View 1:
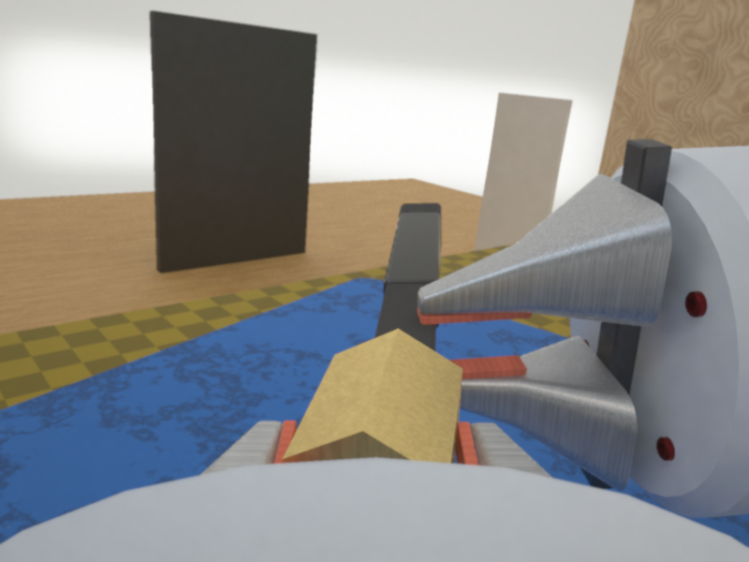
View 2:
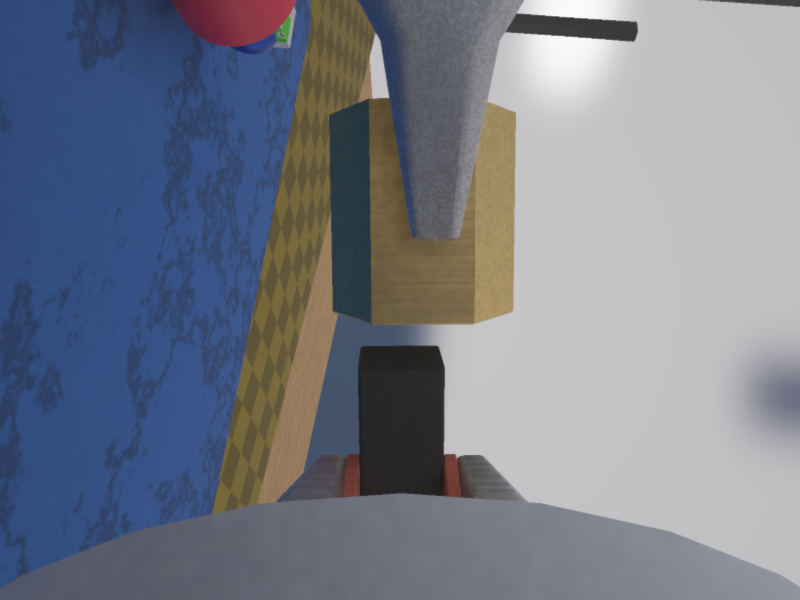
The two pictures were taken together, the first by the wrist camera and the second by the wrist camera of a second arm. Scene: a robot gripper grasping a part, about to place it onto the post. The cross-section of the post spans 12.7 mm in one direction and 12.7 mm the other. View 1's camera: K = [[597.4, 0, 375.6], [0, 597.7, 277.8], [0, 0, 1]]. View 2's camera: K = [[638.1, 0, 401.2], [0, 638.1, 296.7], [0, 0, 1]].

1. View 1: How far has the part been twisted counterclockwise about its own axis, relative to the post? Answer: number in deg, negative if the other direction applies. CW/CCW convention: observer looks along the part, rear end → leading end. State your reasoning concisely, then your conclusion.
Across its leading end, its midline runs from (336, 384) to (460, 399)
Matched to the post, that would run from (336, 387) to (460, 396)
So it's rolled about 3° clockwise
Answer: -3
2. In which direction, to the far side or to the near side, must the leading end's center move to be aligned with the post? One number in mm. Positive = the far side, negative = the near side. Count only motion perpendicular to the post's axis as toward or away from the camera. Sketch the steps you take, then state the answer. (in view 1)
View 1: leading end at (397, 391), post at (401, 386)
View 2: leading end at (422, 312), post at (400, 357)
Let g be the gap along the axis, d the offset away from view 1's camera, and s the offset to the right in view 1
s ≈ -0.8 mm
In view 1 it looks 1.1 mm out along the axis: 0.56 g + 0.83 d = 1.1
In view 2 it looks 6.7 mm out along the axis: 0.96 g + 0.03 d - 0.29 s = 6.7
Solving: g = 6.8 mm, d = -3.3 mm
Answer: 3.3
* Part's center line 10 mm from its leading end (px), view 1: (387, 424)
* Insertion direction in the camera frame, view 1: [0.11, -0.40, 0.91]
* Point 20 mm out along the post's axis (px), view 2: (399, 226)
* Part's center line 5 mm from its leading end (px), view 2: (422, 280)
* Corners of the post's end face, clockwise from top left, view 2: (360, 346), (438, 345), (445, 369), (357, 370)
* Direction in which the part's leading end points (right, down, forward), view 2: [0.01, 0.99, 0.11]
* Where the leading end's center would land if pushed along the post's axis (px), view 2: (422, 356)
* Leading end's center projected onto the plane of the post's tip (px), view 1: (399, 372)
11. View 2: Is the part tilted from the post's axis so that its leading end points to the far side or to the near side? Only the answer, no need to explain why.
Near side
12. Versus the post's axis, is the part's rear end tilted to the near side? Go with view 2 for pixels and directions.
No
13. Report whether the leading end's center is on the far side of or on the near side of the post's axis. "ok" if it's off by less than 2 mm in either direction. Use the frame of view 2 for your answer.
ok
